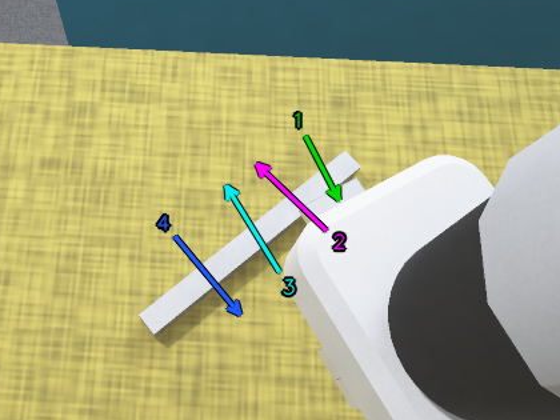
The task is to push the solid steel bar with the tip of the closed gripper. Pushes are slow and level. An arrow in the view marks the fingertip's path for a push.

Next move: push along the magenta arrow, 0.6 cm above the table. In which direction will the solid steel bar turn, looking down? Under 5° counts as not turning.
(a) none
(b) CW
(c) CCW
c
